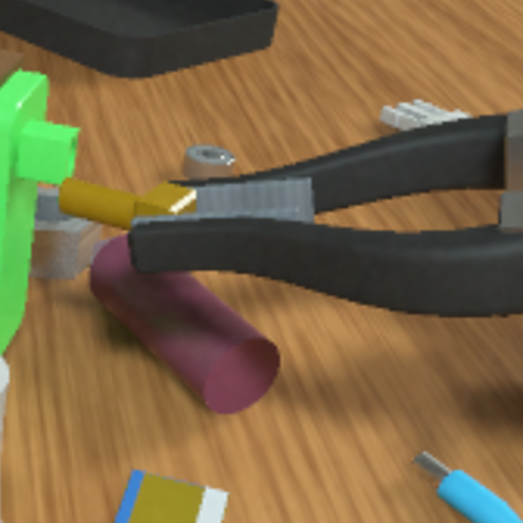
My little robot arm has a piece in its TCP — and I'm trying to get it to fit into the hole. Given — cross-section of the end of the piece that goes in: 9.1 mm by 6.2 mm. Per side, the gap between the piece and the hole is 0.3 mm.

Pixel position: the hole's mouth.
(71, 157)
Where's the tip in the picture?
(63, 195)
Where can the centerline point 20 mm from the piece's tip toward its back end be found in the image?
(137, 214)
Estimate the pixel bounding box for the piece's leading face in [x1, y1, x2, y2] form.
[58, 179, 69, 211]
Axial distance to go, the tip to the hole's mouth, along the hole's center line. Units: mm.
1.2 mm
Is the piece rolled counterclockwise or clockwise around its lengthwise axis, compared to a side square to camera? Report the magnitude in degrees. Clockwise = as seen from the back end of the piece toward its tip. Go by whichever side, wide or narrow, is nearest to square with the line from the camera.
Can't tell exactly from this view: probably between 4° clockwise and 34° counterclockwise. A closer look or another angle would help.
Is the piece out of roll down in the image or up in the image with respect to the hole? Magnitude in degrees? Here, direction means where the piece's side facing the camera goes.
Can't tell exactly from this view: somewhere between 29° up and 9° down. I'd look again from closer, or from another side.
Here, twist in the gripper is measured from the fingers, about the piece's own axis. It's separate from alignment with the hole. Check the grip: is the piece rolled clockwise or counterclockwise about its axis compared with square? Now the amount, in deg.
Unclear from this view: probably between 4° clockwise and 34° counterclockwise. A closer look or another angle would help.
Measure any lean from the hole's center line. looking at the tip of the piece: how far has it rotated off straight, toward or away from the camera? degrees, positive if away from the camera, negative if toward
+17°
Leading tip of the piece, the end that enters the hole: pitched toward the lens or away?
Away
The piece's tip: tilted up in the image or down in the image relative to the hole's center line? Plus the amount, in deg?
up, 3°
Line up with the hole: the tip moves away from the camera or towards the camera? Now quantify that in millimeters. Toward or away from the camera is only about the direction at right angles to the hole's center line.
Unclear from this view: probably between 4.0 mm towards and 13.0 mm away. A closer look or another angle would help.
